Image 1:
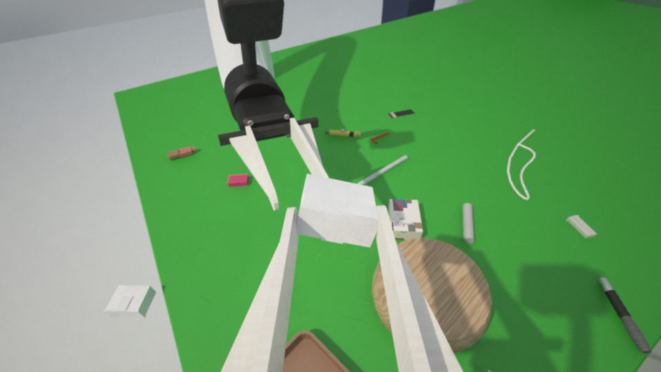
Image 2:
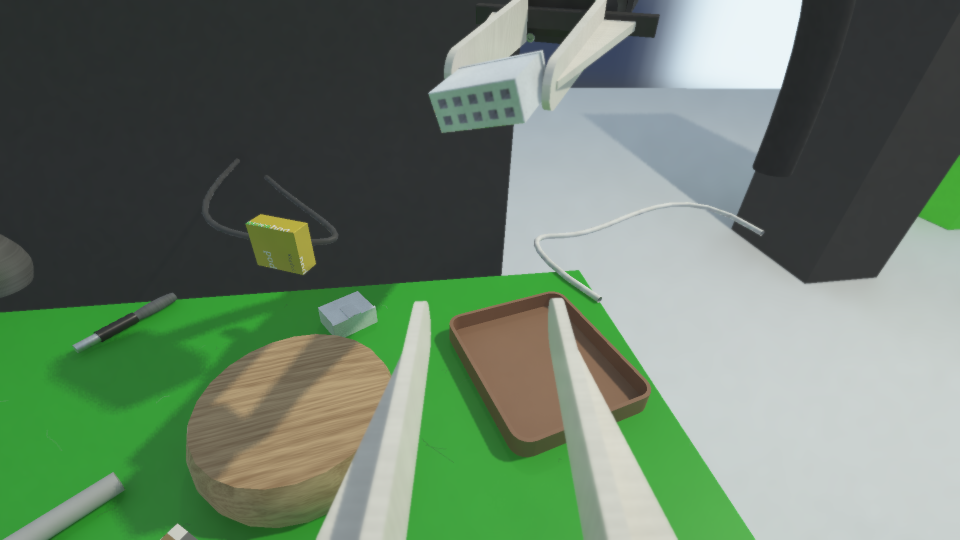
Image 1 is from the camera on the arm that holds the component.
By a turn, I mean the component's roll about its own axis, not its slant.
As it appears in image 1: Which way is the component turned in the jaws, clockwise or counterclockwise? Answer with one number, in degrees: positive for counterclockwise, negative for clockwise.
-15
